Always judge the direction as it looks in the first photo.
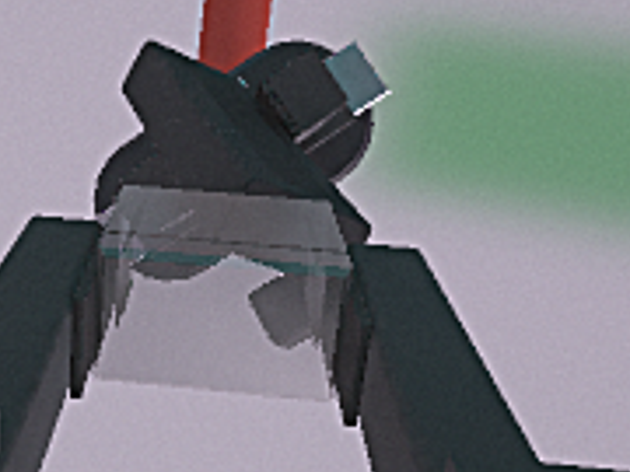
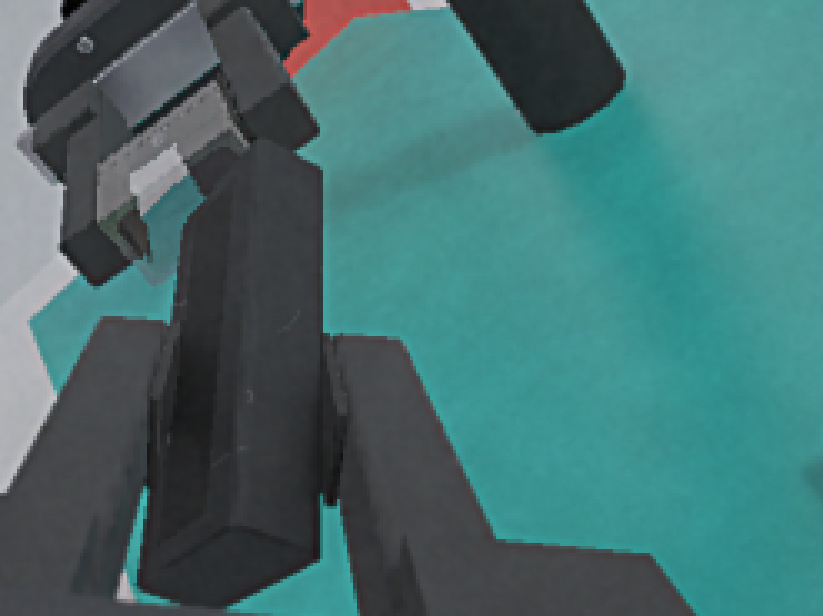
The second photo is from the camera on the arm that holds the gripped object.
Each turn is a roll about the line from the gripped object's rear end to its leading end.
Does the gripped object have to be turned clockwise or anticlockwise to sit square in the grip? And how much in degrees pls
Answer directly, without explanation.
clockwise, 30 deg
